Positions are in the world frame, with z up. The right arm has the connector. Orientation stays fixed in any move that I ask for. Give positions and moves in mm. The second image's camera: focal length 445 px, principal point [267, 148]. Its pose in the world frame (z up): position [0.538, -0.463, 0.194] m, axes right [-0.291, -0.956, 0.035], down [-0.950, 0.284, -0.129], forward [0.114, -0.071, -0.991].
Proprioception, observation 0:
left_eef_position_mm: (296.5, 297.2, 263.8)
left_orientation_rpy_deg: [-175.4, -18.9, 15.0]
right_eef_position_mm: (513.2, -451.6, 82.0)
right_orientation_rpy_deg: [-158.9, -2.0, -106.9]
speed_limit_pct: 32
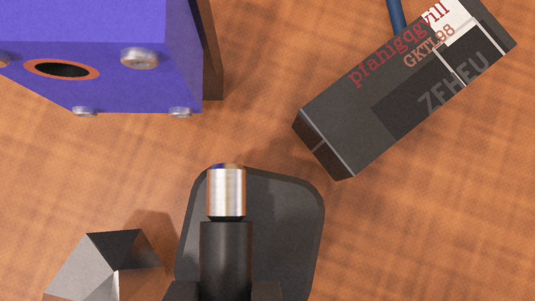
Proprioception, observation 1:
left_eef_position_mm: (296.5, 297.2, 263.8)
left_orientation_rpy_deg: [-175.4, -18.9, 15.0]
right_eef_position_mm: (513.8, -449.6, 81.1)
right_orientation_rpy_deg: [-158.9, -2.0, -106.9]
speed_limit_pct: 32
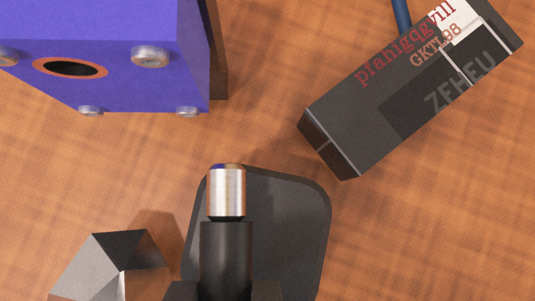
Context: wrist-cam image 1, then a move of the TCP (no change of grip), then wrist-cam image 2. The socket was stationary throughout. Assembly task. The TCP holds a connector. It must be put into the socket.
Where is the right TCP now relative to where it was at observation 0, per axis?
(0.6, 2.0, -0.9)
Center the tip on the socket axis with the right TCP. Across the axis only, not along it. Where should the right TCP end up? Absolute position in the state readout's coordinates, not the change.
(522.7, -420.5, 103.0)
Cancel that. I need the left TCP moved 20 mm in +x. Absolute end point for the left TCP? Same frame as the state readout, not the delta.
(316.5, 297.2, 263.8)
